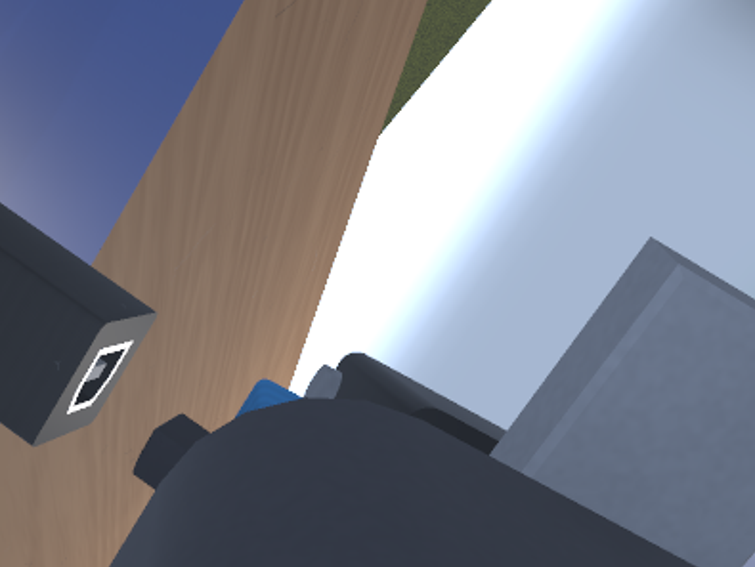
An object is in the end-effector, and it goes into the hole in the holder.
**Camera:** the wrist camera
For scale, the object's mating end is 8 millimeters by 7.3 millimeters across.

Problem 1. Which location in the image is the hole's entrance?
(97, 377)

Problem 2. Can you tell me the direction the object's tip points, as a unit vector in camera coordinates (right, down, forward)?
[-0.81, -0.57, 0.14]

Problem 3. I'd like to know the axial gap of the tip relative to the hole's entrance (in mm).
10.8

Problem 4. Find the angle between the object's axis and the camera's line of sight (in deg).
78

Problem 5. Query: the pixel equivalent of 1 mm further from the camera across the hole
2.1

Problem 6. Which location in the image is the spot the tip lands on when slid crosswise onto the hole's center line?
(167, 427)

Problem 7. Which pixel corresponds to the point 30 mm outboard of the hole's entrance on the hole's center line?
(295, 519)

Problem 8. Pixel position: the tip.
(154, 443)

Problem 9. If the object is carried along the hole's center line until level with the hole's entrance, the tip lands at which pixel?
(84, 392)

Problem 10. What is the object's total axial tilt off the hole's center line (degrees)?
1
